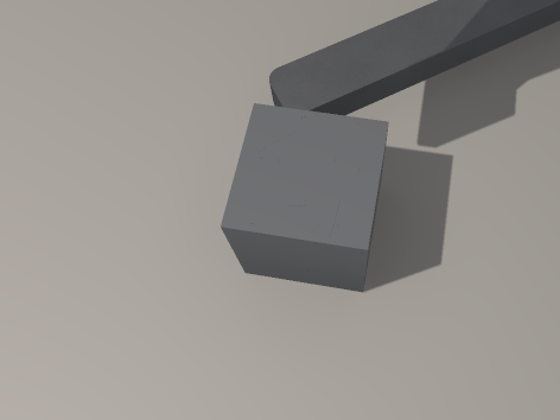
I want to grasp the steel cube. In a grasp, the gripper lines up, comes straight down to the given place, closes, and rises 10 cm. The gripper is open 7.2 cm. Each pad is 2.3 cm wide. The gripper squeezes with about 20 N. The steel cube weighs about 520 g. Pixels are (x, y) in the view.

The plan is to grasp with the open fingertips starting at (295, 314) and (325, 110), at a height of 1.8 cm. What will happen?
It's held firmly, and lifts cleanly.
